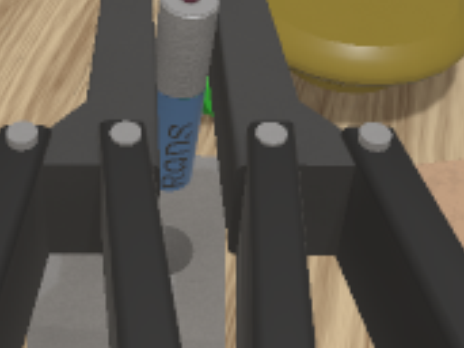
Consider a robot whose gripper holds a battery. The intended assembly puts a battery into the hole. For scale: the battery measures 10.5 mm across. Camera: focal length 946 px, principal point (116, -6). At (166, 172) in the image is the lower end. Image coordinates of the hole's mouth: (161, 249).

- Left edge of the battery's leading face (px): (141, 170)
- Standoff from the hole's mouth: 0.0117 m
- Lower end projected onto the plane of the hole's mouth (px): (164, 212)
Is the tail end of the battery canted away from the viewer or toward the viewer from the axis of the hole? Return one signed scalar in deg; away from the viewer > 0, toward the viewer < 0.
0
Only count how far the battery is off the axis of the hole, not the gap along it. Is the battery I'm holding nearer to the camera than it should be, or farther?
It's farther than it should be.
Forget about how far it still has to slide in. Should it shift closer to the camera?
Yes
